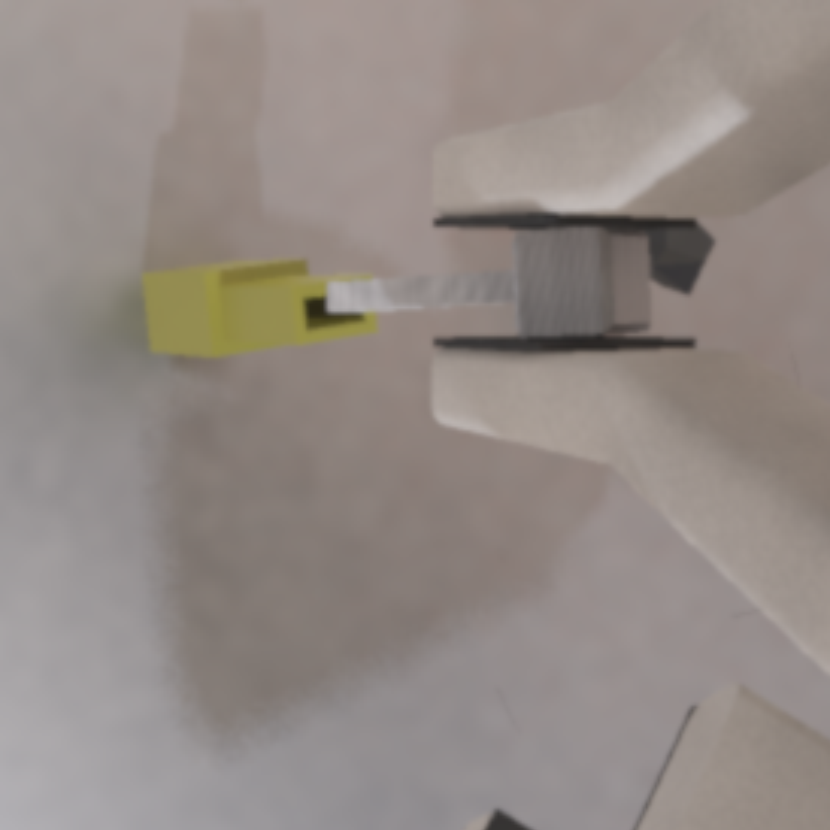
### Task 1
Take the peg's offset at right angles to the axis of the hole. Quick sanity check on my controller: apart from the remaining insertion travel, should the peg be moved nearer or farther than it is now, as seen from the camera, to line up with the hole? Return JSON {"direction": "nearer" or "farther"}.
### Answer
{"direction": "farther"}

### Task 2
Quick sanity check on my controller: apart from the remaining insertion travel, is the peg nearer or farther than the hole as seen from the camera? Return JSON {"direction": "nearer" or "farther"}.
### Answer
{"direction": "nearer"}

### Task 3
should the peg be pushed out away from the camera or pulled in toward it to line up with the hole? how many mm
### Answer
pushed out away from the camera, 2.1 mm

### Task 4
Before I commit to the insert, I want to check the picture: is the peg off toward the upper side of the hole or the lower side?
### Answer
It's off toward the upper side in the picture.

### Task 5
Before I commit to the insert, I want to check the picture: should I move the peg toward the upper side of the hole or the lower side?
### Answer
Move it toward the lower side in the picture.

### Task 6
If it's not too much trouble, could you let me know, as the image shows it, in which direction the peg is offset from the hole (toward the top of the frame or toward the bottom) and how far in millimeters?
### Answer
Toward the top of the frame, 1.6 mm

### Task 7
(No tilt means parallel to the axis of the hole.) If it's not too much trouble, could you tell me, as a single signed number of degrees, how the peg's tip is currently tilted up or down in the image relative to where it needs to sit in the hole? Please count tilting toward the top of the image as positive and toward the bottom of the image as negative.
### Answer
-4°

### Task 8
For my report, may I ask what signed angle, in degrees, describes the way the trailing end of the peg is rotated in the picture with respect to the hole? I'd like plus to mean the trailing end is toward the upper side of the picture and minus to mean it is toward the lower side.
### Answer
+4°

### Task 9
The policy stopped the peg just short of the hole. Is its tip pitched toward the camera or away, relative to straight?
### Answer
Its tip is pitched toward the camera.

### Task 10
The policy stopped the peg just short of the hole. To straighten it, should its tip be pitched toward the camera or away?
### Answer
Its tip should be pitched away from the camera.

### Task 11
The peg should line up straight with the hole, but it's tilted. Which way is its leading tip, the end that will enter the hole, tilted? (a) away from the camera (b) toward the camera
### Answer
b

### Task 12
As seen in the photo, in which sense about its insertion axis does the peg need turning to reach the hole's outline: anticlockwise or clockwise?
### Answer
anticlockwise

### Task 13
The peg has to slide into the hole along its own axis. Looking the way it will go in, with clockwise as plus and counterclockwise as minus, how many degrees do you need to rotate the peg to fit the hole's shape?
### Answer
-7°

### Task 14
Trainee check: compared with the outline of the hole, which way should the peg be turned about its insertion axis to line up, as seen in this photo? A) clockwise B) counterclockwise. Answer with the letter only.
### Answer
B
